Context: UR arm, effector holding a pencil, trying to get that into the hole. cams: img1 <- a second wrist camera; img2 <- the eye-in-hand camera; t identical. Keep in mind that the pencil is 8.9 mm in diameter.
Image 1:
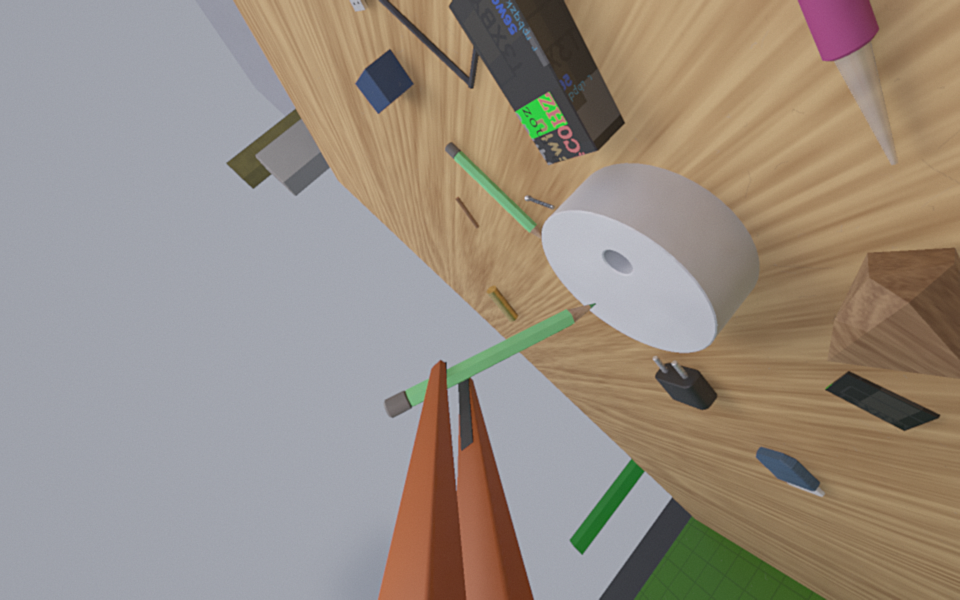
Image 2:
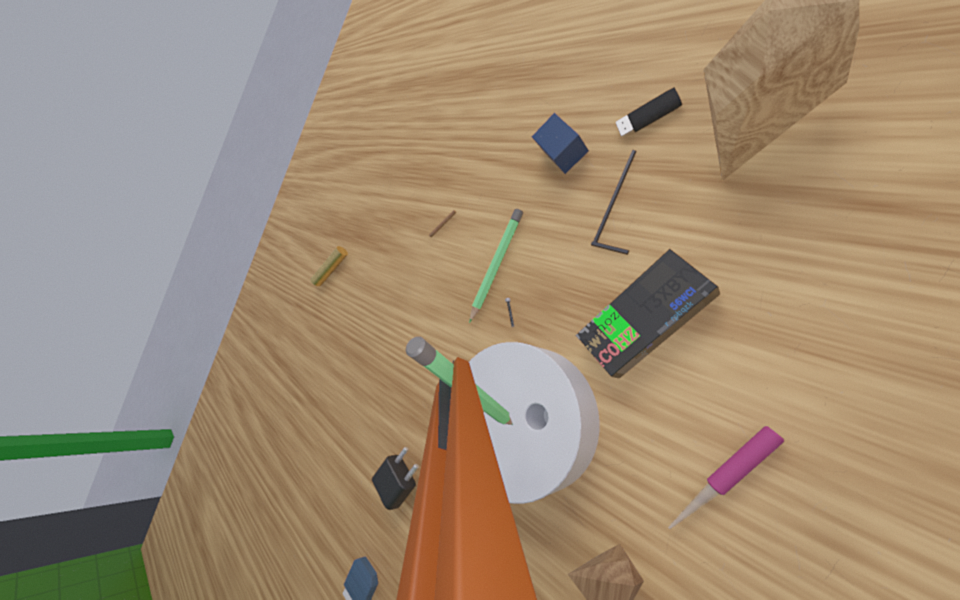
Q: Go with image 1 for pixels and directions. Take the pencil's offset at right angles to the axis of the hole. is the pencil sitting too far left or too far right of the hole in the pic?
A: too far right

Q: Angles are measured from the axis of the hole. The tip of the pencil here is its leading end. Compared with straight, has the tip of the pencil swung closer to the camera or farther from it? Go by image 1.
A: farther

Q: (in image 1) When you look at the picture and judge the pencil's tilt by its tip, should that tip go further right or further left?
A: The tip should go further left.

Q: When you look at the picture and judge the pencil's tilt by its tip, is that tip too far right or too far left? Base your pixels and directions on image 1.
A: The tip is too far right.

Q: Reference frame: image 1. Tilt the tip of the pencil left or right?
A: Left

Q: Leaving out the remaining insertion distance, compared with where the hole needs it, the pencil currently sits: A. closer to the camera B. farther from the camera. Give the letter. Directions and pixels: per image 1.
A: B

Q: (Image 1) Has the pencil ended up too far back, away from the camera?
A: Yes
